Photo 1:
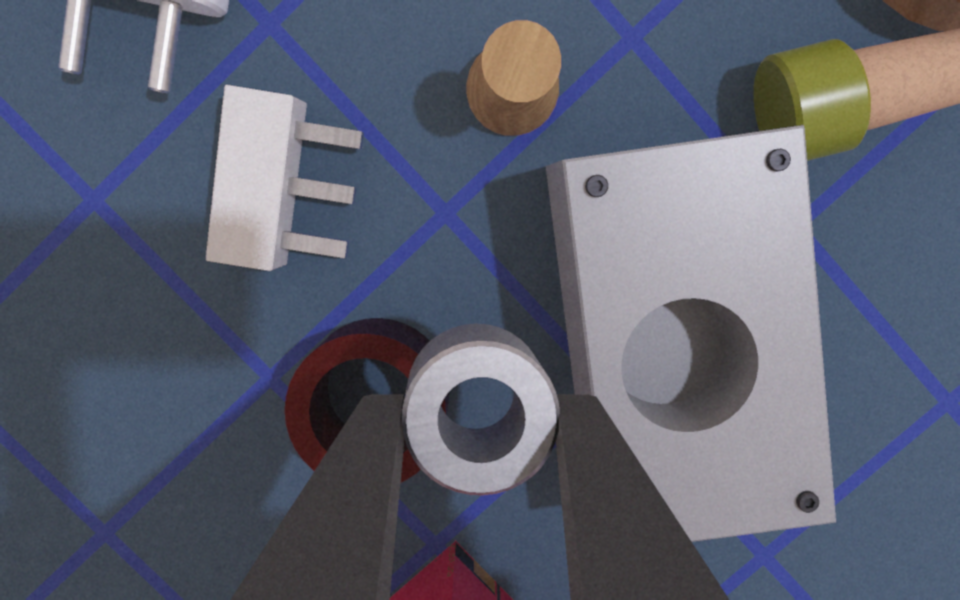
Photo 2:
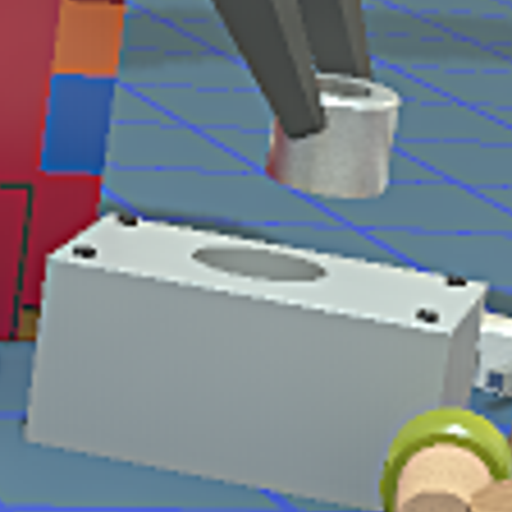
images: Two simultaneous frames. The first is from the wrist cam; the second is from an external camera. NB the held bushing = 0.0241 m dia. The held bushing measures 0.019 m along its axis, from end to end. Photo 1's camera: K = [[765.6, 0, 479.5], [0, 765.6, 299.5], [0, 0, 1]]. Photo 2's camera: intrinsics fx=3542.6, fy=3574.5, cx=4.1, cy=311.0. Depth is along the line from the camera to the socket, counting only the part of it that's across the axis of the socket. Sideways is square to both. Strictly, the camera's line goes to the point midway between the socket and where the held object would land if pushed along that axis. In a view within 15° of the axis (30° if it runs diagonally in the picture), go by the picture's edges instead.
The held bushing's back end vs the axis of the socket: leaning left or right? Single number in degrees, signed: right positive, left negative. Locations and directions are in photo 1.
3
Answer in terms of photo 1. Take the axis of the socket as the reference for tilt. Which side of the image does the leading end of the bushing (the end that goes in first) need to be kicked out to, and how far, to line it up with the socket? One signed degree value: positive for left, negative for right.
-3°
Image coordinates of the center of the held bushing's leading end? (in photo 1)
(475, 391)
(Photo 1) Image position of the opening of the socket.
(689, 365)
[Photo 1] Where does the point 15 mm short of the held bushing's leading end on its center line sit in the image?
(480, 413)
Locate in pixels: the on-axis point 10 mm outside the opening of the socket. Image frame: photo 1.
(705, 378)
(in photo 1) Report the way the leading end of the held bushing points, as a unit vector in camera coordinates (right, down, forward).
[-0.05, -0.11, 0.99]
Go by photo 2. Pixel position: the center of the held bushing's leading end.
(325, 179)
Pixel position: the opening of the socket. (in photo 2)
(259, 263)
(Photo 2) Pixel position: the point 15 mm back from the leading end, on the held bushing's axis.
(336, 106)
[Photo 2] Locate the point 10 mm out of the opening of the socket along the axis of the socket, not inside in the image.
(266, 212)
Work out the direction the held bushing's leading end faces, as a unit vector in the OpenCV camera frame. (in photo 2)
[-0.13, 0.95, 0.30]
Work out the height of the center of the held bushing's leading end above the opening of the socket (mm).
10.0 mm
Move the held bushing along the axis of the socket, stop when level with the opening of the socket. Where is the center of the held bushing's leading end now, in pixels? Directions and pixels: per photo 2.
(317, 228)
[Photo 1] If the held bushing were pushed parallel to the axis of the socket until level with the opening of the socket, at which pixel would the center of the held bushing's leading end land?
(476, 377)
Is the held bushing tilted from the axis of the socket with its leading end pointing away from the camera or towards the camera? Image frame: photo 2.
Away
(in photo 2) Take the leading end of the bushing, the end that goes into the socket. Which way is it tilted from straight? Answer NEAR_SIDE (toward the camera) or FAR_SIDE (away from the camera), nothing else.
FAR_SIDE
